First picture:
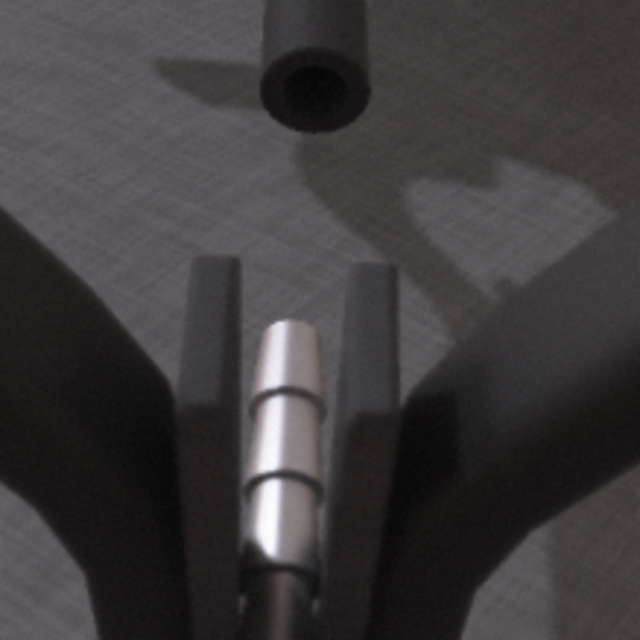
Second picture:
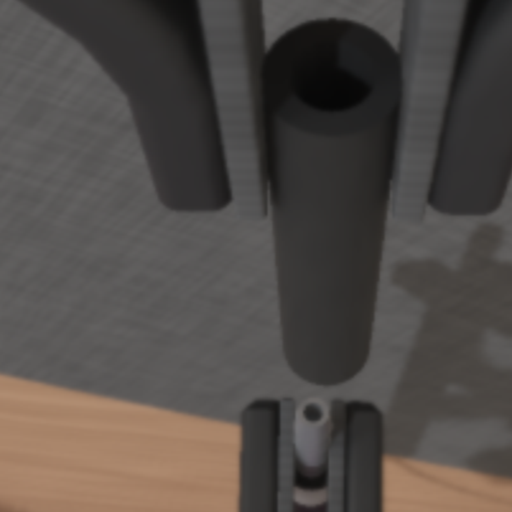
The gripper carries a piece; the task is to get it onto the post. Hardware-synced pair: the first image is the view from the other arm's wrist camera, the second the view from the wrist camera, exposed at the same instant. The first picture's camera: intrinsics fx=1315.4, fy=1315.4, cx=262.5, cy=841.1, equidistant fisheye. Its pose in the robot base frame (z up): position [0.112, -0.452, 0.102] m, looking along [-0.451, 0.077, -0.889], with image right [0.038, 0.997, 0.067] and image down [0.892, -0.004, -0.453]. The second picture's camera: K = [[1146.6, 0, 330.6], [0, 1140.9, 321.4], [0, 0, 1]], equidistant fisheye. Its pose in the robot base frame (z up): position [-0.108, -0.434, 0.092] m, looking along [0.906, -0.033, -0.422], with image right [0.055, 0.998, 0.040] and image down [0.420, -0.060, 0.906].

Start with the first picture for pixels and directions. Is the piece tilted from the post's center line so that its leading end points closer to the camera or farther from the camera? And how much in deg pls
closer, 1°
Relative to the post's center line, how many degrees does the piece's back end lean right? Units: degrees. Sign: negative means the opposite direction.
-1
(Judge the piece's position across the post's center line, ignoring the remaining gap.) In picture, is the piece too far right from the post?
Yes
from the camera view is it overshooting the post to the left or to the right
to the right
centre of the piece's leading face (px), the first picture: (315, 93)
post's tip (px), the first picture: (291, 340)
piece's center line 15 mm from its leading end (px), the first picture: (315, 9)
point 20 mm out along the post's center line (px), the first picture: (298, 172)
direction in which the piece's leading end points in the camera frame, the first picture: [-0.03, 0.92, -0.39]
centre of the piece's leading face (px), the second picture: (326, 345)
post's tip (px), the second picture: (313, 412)
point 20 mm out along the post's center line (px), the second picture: (315, 368)
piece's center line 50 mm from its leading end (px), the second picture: (331, 107)
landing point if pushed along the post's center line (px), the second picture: (321, 417)
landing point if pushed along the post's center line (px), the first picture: (306, 334)
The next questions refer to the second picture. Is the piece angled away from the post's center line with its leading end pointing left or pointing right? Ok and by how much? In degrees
right, 1°
